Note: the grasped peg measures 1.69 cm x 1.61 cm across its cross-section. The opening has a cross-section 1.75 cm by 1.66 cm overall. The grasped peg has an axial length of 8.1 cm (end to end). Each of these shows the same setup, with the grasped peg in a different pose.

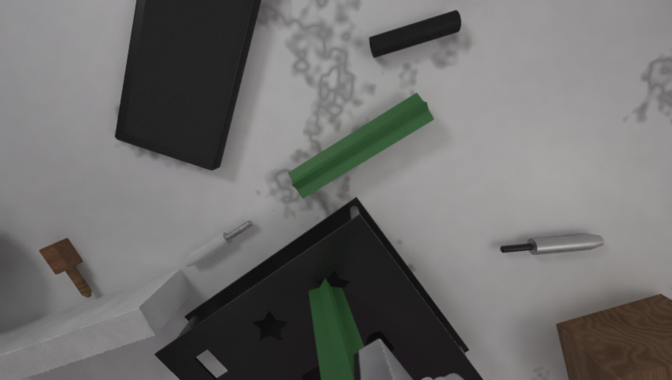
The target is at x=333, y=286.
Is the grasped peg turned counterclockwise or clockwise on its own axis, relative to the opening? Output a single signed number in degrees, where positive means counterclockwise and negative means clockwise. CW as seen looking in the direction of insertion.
0
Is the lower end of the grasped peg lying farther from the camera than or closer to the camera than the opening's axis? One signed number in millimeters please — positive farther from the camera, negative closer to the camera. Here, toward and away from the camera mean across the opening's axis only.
+2

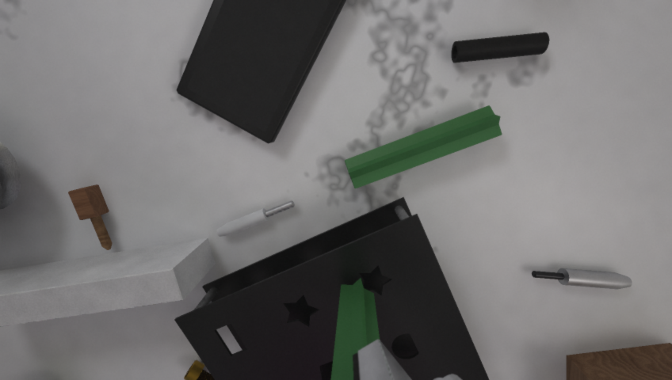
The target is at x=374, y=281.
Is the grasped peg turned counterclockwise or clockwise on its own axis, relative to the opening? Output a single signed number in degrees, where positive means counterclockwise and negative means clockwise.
-3
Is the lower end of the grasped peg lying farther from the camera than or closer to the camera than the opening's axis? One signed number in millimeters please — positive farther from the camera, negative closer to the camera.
+4

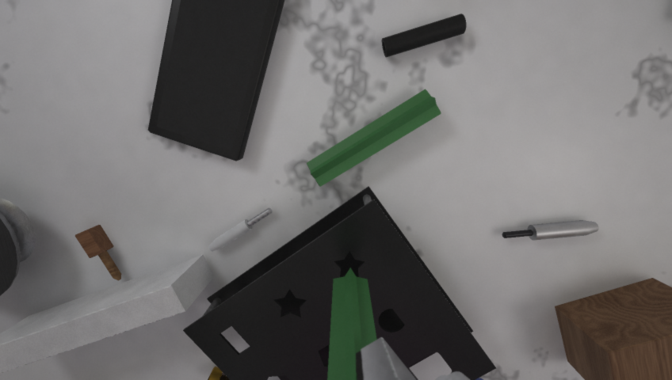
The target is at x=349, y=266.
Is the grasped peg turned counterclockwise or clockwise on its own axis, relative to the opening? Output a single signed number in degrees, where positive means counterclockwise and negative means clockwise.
0
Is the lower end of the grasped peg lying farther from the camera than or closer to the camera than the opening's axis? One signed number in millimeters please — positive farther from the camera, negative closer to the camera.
0

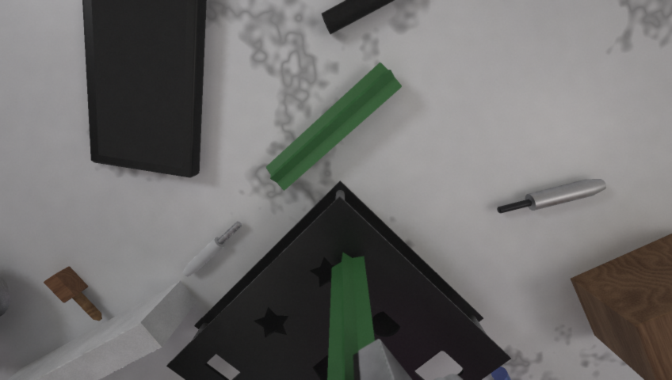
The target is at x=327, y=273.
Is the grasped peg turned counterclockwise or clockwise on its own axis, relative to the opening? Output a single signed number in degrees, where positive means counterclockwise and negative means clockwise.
+14
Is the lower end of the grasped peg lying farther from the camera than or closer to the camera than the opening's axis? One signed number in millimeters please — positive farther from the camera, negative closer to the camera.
-6

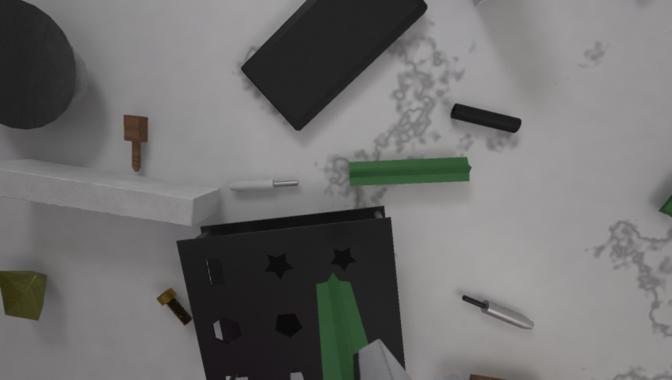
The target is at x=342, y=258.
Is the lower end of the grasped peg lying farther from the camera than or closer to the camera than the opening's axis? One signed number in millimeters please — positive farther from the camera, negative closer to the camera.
-2

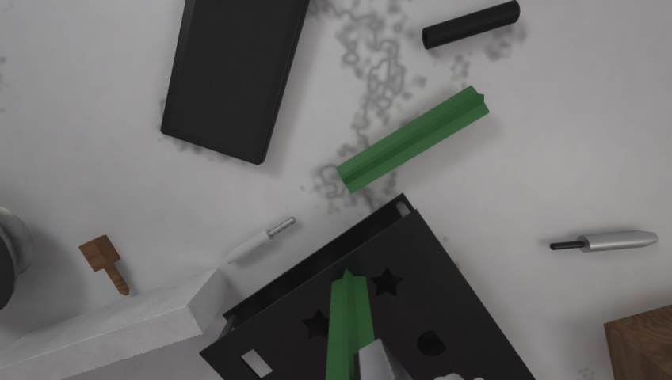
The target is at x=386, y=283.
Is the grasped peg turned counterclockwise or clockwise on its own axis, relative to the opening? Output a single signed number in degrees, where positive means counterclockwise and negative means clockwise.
+12

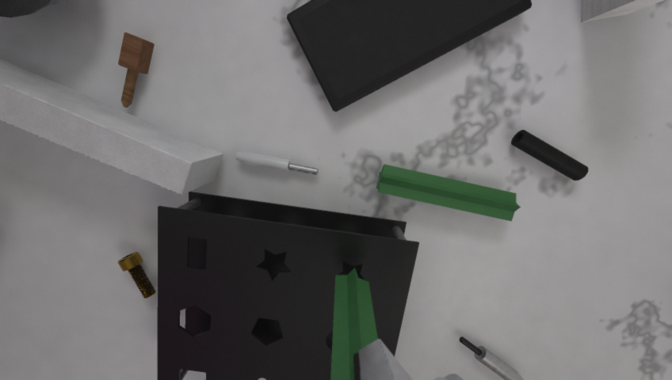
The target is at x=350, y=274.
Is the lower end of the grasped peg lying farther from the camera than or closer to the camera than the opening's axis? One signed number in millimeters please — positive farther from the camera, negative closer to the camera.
-3

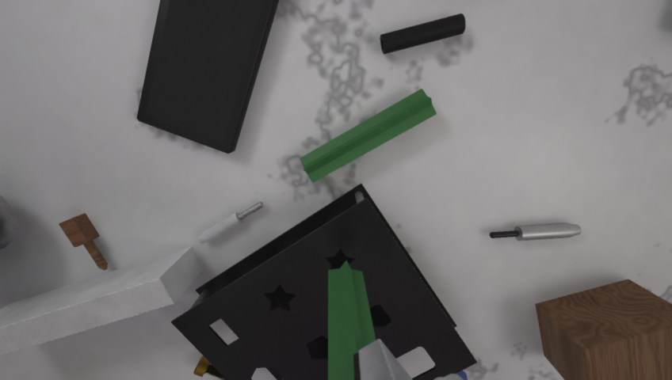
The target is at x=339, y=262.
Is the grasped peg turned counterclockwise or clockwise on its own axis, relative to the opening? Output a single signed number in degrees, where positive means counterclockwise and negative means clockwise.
-2
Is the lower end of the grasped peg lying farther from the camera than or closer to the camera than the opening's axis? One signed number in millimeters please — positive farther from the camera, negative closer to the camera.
-4
